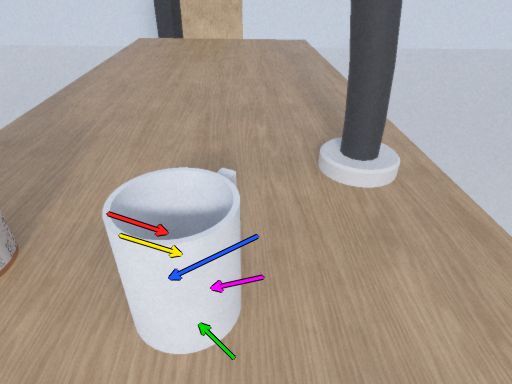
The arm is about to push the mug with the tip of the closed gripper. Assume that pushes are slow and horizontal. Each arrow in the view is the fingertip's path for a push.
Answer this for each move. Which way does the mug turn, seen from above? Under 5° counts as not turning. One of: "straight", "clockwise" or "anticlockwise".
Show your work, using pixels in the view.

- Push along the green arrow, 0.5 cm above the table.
Center of mass: (188, 258)
Path: (233, 357) to (200, 325)
Looking along the push, its line passes 1.3 cm left of the center of mass.
Pushing on the left turns it clockwise.
Answer: clockwise
